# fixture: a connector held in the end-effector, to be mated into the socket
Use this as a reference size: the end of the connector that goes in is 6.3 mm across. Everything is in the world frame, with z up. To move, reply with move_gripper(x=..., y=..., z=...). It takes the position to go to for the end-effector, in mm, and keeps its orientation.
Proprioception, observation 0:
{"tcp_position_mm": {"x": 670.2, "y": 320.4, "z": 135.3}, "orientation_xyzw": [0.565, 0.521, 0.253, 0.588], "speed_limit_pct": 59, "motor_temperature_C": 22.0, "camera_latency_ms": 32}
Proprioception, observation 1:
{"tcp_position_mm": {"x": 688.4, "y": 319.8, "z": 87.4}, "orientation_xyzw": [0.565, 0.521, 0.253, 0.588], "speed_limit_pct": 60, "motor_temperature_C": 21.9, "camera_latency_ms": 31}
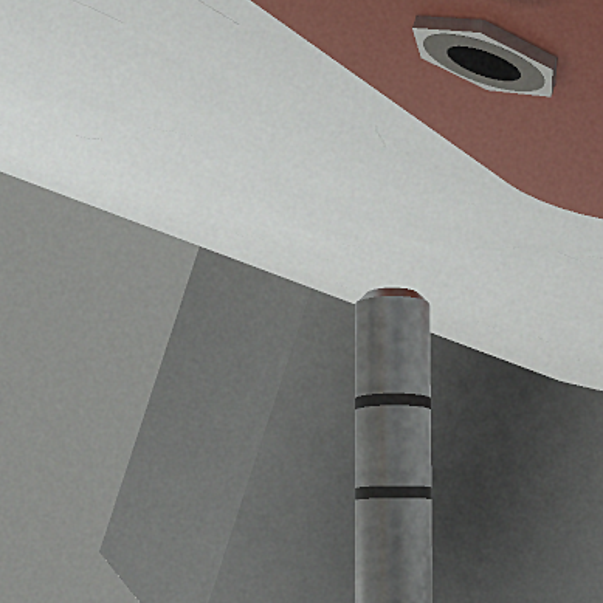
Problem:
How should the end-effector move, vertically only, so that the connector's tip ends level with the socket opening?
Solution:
move_gripper(x=688.4, y=319.8, z=65.9)
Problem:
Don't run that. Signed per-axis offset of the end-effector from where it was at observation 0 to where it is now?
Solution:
{"x": 18.2, "y": -0.6, "z": -47.9}
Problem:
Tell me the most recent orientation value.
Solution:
[0.565, 0.521, 0.253, 0.588]
